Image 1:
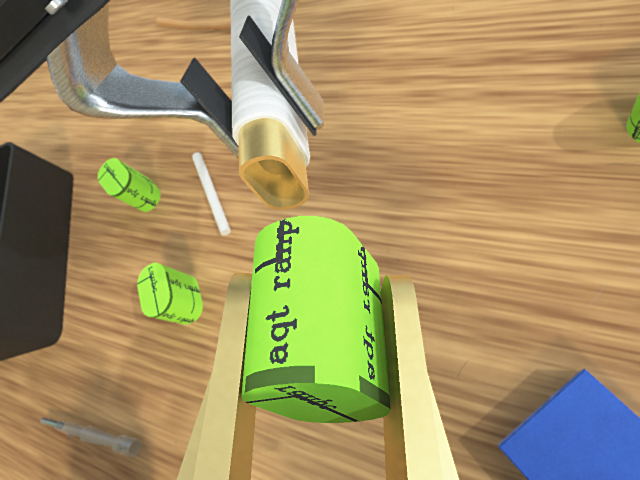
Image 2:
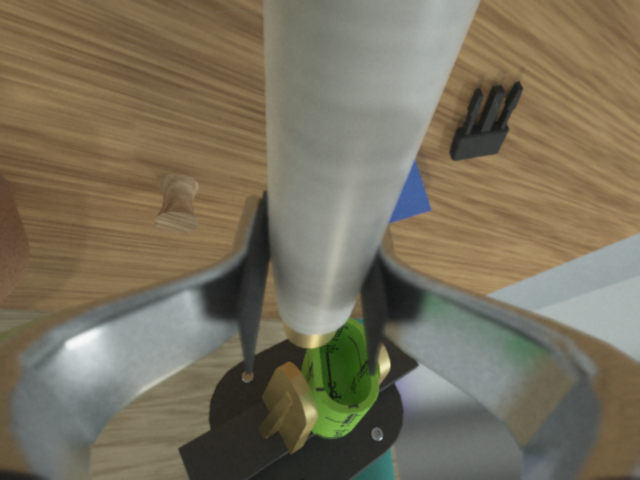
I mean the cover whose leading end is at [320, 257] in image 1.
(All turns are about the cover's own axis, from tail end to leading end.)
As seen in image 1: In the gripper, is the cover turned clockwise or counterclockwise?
counterclockwise
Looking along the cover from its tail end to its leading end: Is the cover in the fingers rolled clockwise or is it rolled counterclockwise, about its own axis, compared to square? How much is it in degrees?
27° counterclockwise
